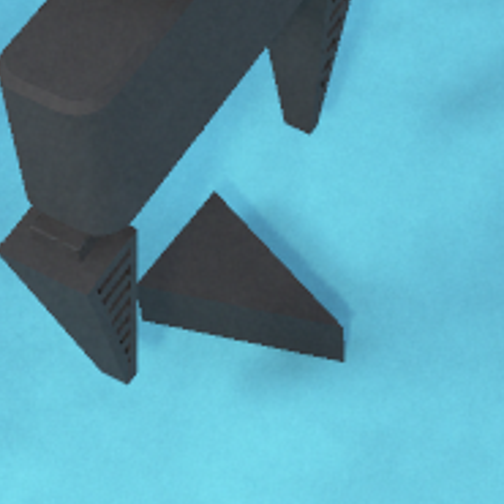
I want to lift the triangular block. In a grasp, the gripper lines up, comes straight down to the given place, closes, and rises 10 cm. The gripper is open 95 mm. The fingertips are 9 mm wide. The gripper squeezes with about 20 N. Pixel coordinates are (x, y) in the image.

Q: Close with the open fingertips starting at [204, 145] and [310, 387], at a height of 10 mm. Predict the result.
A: It's held firmly, and lifts cleanly.
